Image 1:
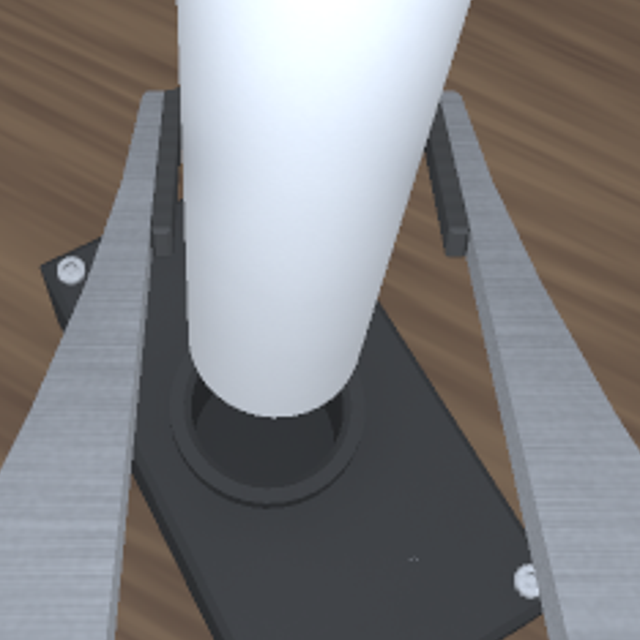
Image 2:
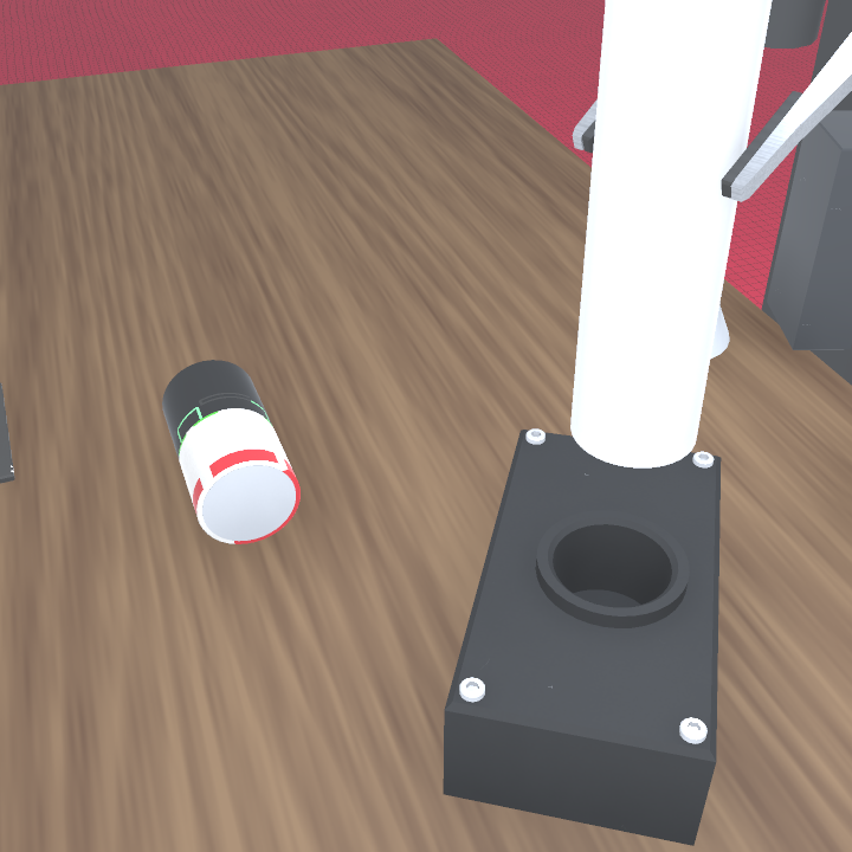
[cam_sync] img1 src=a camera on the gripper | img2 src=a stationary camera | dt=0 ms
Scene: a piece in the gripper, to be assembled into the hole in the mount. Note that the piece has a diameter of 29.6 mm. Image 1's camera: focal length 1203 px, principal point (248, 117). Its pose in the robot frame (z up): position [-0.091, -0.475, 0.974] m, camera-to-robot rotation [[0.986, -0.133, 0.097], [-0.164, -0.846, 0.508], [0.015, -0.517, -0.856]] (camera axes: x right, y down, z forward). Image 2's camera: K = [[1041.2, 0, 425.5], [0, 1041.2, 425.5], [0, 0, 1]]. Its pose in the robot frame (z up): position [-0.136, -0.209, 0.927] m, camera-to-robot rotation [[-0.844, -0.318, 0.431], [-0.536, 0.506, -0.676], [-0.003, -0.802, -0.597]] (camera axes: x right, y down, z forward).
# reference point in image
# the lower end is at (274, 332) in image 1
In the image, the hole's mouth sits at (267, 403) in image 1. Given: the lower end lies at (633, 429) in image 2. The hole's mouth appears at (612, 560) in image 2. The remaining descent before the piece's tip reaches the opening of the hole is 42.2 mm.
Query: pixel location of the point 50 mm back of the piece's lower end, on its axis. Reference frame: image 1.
(292, 199)
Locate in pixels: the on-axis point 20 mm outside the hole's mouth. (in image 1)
(270, 370)
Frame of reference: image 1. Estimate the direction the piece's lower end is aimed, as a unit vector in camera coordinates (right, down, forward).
[-0.03, 0.52, 0.86]
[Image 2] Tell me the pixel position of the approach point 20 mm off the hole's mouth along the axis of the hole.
(620, 502)
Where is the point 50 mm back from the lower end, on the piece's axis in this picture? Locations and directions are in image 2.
(657, 237)
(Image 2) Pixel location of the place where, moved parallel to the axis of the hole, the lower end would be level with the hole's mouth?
(614, 558)
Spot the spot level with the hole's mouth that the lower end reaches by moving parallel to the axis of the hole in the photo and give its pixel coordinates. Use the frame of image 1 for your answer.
(267, 408)
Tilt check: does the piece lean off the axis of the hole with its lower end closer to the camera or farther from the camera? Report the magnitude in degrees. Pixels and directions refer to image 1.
0°
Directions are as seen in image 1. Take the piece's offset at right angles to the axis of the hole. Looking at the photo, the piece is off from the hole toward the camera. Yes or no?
Yes
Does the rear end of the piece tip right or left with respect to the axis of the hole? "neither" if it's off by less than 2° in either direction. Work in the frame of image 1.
neither
